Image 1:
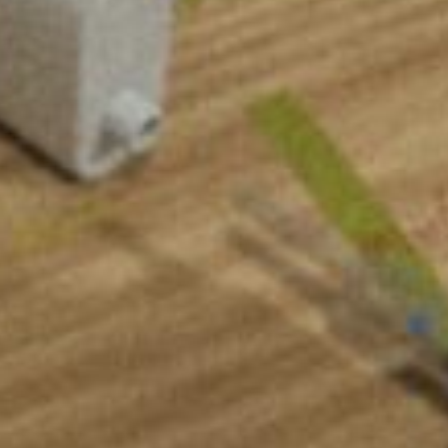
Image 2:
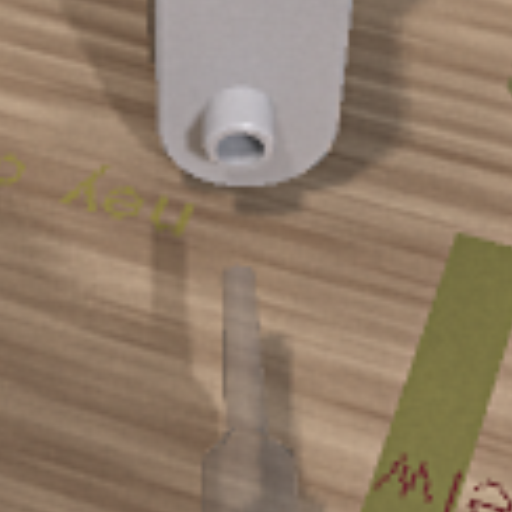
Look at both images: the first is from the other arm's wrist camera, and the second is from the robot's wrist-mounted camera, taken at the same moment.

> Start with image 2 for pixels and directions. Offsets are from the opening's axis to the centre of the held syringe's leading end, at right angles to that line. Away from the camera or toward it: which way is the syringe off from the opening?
toward
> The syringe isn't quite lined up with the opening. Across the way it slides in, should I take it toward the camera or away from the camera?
away
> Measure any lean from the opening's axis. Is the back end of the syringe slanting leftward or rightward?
It slants rightward.
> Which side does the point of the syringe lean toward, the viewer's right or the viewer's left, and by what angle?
The viewer's left, 2.0°
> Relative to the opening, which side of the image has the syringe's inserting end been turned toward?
Left
